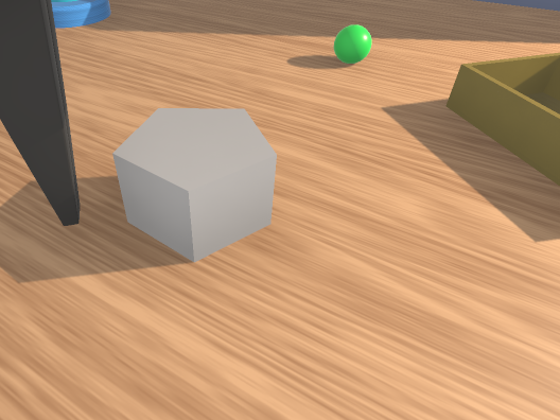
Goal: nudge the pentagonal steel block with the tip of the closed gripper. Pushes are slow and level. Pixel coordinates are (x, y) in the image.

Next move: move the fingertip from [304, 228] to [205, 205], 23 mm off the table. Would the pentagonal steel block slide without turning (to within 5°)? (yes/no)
no
